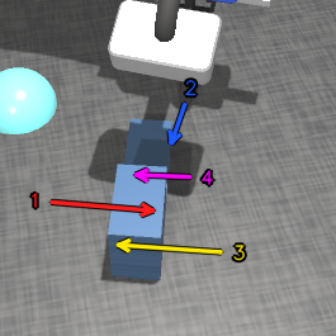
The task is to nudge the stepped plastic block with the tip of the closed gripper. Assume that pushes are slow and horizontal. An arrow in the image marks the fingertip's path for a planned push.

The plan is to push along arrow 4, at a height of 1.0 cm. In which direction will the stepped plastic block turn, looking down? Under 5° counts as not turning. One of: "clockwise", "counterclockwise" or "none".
counterclockwise
